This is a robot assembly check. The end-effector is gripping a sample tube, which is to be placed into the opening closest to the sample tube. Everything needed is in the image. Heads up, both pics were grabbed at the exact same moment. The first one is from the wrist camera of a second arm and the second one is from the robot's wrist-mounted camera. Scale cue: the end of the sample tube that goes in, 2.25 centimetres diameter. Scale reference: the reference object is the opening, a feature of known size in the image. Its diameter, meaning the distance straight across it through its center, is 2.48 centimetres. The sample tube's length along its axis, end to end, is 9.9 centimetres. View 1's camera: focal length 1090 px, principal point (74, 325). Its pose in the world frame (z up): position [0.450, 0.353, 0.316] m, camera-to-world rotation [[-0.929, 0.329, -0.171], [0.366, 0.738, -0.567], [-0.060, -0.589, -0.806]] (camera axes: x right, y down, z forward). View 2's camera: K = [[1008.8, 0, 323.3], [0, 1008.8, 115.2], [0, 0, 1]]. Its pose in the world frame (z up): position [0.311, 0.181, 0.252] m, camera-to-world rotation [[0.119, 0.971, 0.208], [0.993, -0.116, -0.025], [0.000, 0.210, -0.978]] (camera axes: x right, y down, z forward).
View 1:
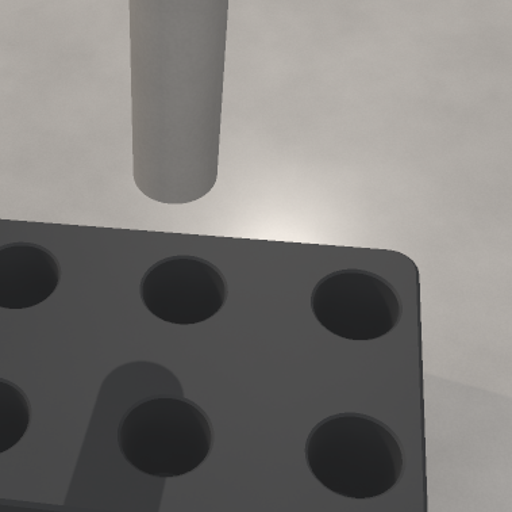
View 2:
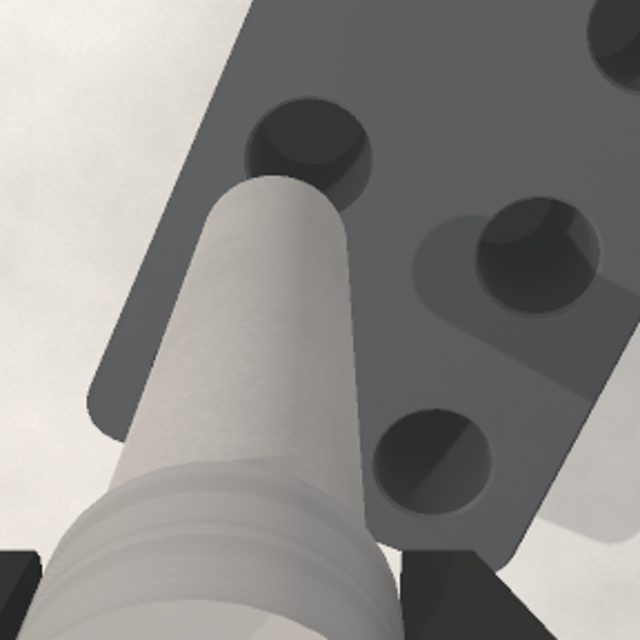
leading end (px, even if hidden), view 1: (175, 175)
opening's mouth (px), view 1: (183, 289)
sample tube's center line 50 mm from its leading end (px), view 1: (178, 24)
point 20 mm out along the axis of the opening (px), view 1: (185, 245)
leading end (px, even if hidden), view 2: (274, 243)
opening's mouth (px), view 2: (310, 160)
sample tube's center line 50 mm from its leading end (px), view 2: (252, 398)
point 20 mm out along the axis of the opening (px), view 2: (309, 189)
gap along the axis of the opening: 44 mm
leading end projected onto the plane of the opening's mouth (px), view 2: (285, 169)
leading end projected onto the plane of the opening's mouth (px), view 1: (172, 277)

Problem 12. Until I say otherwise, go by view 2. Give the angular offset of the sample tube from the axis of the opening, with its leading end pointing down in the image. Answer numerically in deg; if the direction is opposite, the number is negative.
0

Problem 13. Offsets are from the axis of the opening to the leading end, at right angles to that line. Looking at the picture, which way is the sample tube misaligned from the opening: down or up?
Down

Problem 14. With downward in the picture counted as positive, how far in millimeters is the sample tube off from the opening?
+2 mm

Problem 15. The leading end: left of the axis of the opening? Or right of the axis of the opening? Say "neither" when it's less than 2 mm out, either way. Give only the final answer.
left

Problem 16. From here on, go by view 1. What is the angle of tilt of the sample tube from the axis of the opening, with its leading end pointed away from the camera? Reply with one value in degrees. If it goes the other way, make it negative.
0
